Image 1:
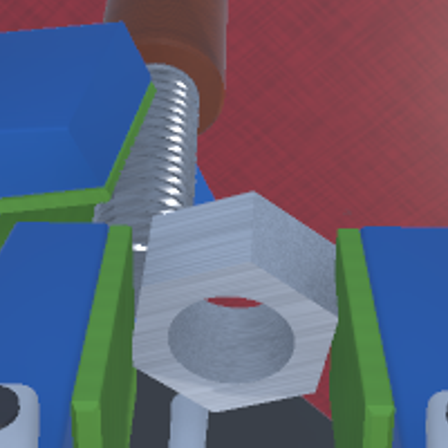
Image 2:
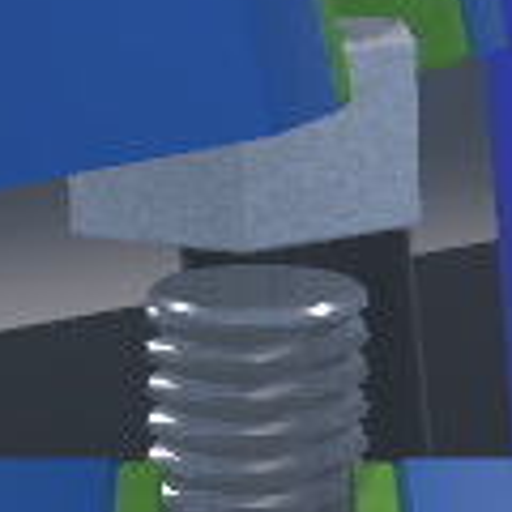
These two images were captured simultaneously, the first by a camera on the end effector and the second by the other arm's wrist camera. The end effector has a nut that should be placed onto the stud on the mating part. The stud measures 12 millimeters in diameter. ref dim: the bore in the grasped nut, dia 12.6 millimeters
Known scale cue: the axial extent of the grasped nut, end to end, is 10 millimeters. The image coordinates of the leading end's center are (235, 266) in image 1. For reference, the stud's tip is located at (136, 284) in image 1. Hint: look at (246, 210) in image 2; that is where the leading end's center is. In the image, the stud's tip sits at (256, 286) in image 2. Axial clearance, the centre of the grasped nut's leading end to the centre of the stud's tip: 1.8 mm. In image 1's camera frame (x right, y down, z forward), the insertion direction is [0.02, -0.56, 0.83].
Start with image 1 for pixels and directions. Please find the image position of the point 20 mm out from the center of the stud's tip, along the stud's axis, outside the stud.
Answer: (118, 442)

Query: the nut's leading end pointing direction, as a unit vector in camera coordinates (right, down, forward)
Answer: [0.06, -0.55, 0.84]

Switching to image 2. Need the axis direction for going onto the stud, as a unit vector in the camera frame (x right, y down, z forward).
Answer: [0.00, 0.99, 0.14]

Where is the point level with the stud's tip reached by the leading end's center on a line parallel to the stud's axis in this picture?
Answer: (246, 240)

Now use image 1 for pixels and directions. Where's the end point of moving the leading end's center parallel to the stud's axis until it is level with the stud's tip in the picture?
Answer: (236, 254)

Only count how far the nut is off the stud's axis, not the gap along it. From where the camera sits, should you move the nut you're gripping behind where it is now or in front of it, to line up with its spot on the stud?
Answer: Behind

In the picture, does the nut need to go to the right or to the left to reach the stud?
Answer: It needs to go to the left.

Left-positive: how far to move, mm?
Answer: 10.7 mm

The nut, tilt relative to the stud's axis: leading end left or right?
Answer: right

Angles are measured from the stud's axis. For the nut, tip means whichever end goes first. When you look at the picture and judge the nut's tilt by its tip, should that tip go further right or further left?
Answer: The tip should go further left.

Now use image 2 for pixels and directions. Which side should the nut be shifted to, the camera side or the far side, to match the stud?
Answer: The camera side, 12.0 mm.
